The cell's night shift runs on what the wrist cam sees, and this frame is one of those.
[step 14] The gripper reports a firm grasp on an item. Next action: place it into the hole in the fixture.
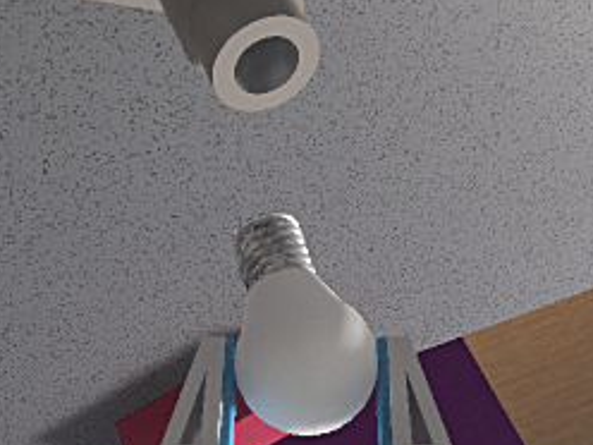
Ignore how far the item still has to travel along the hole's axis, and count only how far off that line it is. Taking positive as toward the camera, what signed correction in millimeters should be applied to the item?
-6.9 mm

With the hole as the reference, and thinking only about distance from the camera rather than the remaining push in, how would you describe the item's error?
Closer to the camera than the target

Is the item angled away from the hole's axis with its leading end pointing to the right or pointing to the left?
right
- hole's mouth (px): (266, 66)
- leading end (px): (264, 233)
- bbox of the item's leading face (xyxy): [231, 210, 297, 254]
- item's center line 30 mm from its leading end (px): (313, 387)
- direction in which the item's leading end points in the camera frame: [-0.27, -0.85, 0.46]
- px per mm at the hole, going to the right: 5.2

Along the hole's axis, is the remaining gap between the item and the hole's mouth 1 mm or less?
no
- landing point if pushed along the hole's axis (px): (189, 77)
